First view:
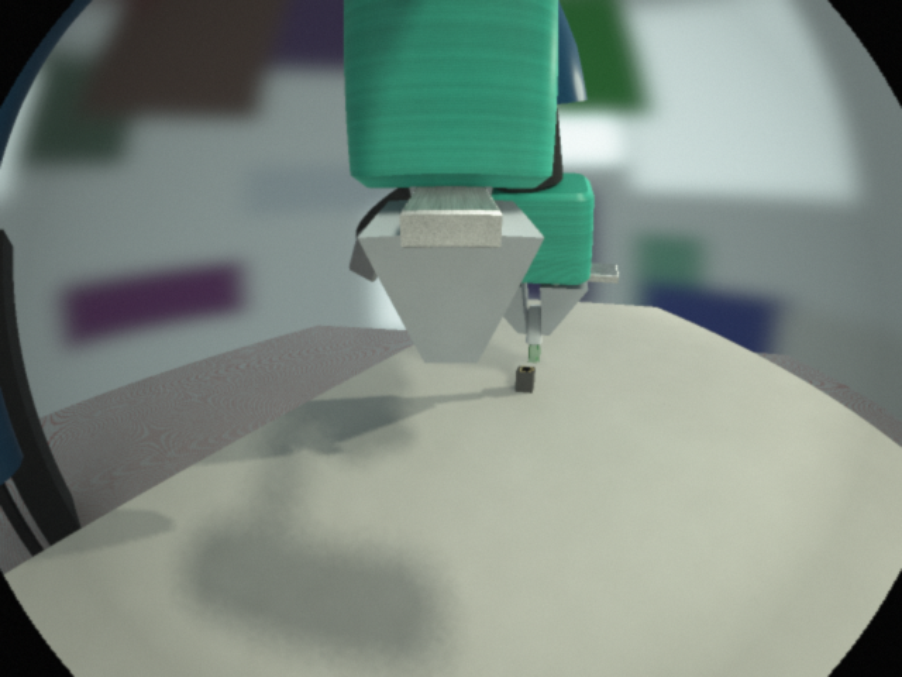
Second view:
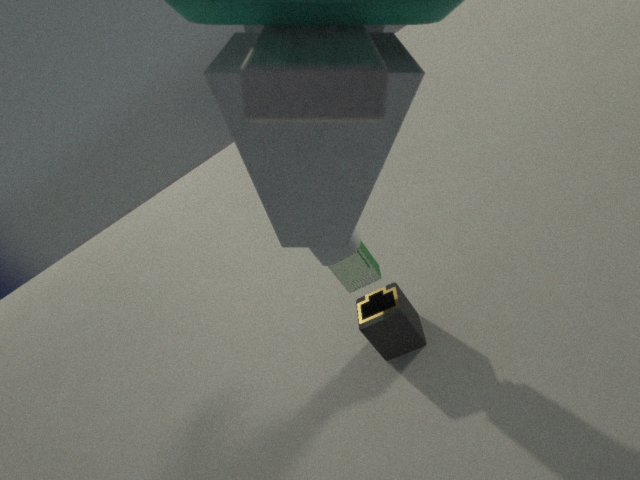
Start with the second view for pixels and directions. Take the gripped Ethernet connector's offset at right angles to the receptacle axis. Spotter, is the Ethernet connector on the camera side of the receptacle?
No
